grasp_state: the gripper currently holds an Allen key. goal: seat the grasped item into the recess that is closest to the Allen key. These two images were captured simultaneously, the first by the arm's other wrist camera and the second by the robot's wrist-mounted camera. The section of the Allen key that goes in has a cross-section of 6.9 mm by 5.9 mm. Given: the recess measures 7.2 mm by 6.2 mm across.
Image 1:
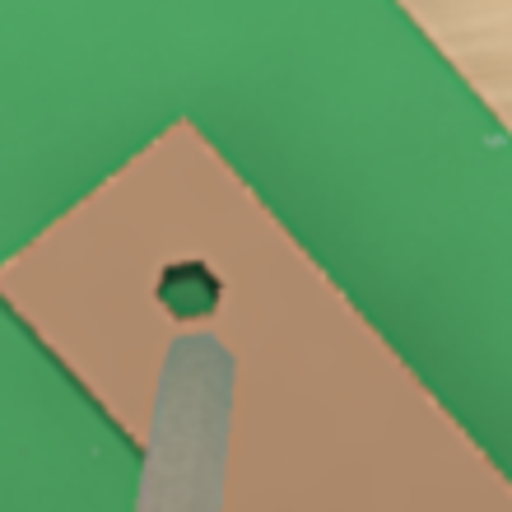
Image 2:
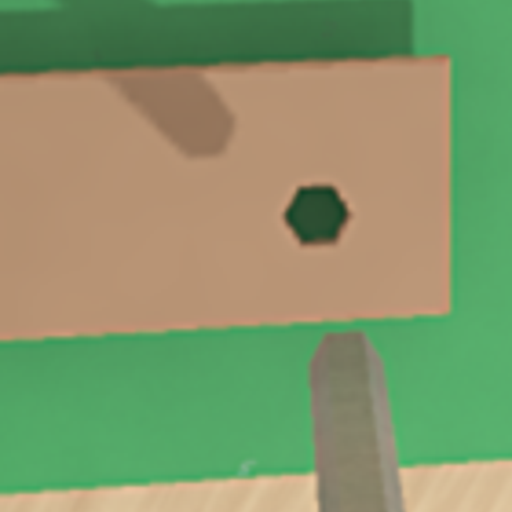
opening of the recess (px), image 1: (188, 292)
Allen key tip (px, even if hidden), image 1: (198, 363)
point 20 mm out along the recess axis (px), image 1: (168, 369)
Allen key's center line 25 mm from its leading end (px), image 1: (180, 497)
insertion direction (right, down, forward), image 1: [0.09, -0.24, 0.97]
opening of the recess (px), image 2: (317, 216)
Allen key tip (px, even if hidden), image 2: (345, 360)
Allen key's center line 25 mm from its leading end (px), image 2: (358, 486)
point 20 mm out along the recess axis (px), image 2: (334, 288)
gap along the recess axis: 26.2 mm
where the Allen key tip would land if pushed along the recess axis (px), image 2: (322, 259)
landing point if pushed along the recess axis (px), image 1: (221, 263)
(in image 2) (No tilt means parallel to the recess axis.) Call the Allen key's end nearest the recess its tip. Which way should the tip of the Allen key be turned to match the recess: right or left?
Left
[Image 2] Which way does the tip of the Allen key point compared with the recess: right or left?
Right
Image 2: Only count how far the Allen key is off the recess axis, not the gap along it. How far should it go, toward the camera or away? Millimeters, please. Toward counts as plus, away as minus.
+4.6 mm
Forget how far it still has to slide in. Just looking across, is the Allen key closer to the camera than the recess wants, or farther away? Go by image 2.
farther away
